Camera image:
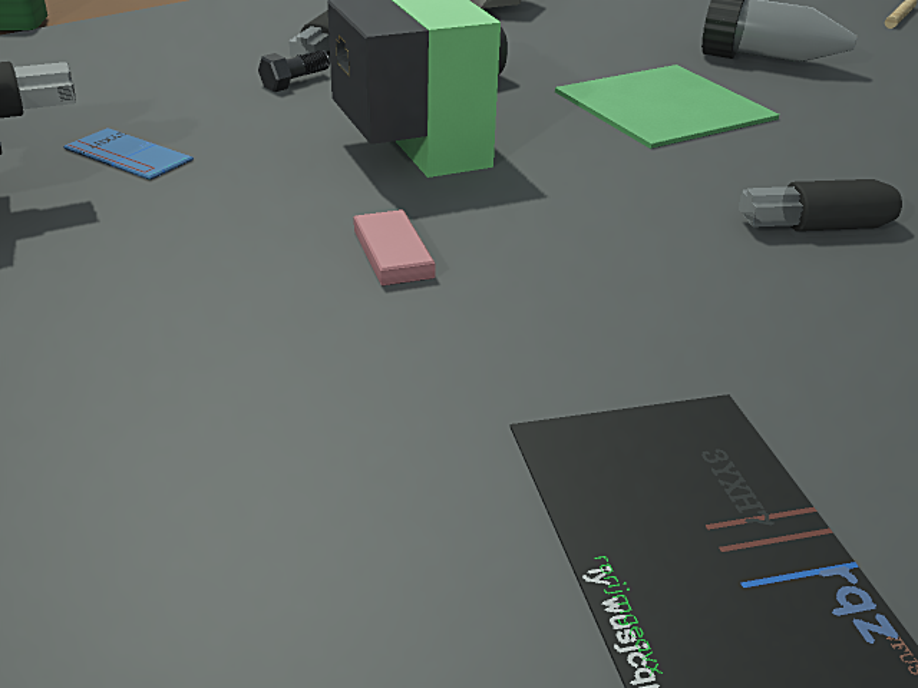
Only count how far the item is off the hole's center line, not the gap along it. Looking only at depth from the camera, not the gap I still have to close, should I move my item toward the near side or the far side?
Toward the near side.
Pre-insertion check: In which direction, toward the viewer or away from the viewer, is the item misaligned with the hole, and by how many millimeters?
Away from the viewer, 3.7 mm
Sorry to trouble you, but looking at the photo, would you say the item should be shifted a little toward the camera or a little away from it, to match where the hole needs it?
toward
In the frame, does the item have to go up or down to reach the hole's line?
It has to go down in the frame.
